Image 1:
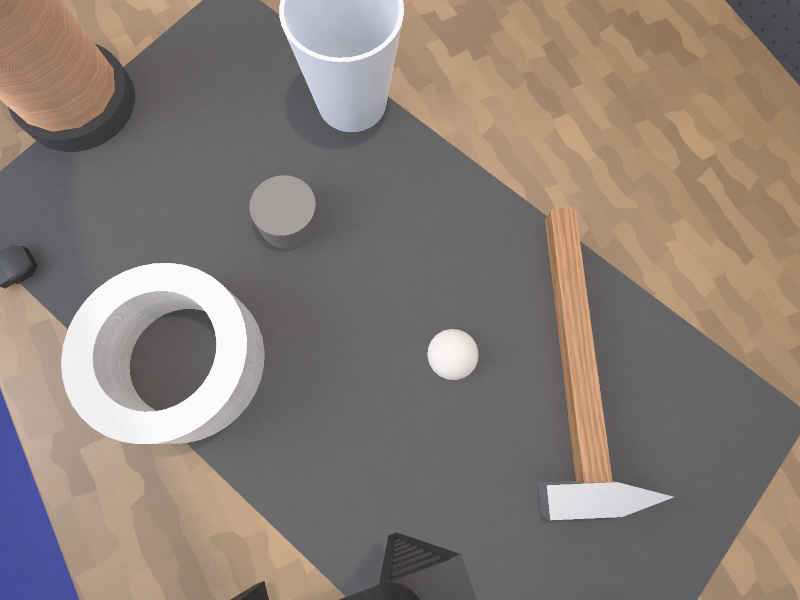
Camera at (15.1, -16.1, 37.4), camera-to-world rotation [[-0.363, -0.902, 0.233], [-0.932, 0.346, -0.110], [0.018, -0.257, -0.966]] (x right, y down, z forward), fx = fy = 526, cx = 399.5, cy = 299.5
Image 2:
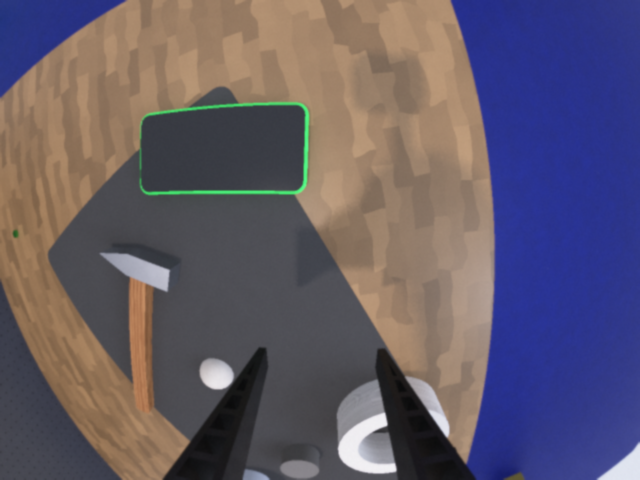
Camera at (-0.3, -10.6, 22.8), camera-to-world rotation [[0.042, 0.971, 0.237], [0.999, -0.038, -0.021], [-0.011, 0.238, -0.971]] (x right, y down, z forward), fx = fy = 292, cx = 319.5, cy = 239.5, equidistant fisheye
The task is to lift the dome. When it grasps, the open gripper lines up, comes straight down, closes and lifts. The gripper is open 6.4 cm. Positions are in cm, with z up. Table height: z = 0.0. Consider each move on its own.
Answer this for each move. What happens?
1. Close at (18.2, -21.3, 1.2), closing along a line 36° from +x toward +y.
It slips out of the fingers as they lift.
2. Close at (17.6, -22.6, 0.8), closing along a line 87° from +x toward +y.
It slips out of the fingers as they lift.
